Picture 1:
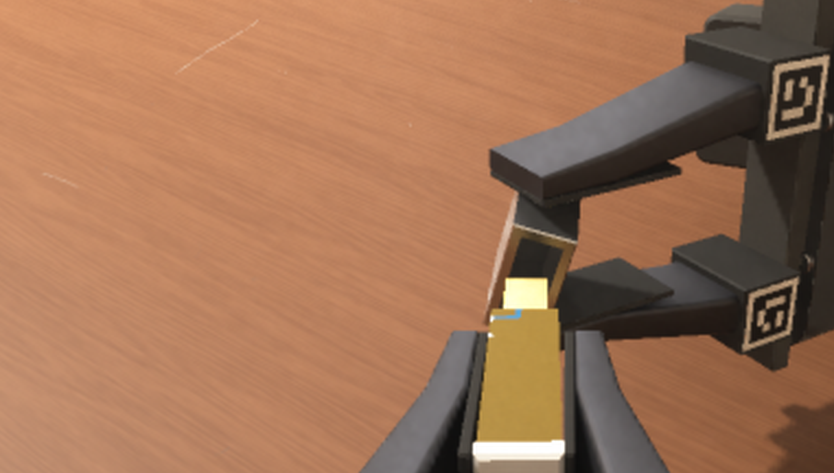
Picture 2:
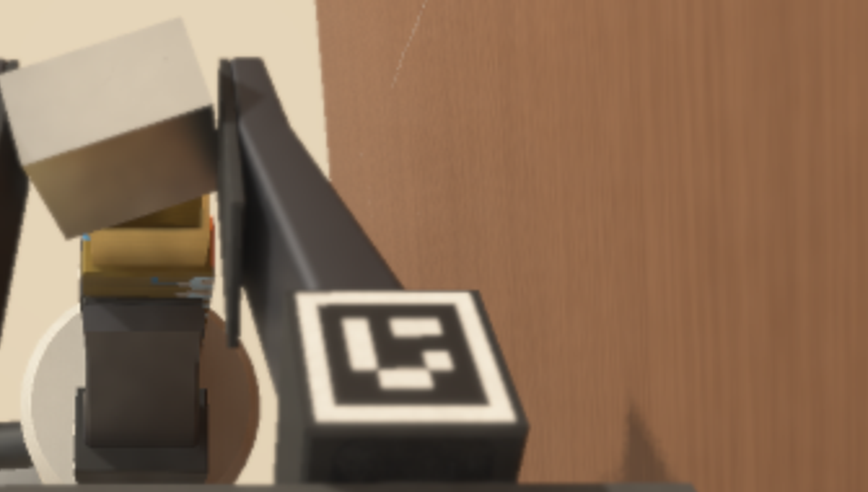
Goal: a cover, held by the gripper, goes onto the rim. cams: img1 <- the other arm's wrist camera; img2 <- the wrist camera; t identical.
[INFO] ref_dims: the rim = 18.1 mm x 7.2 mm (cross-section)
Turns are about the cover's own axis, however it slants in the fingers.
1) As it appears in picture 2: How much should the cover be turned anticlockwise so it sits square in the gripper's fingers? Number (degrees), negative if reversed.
-17

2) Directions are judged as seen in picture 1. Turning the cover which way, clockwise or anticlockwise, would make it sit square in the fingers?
Anticlockwise

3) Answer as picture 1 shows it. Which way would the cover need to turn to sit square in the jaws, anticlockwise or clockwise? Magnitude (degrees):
17 degrees anticlockwise

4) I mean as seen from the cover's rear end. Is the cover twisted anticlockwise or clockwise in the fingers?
Anticlockwise

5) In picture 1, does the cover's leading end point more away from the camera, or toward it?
Toward
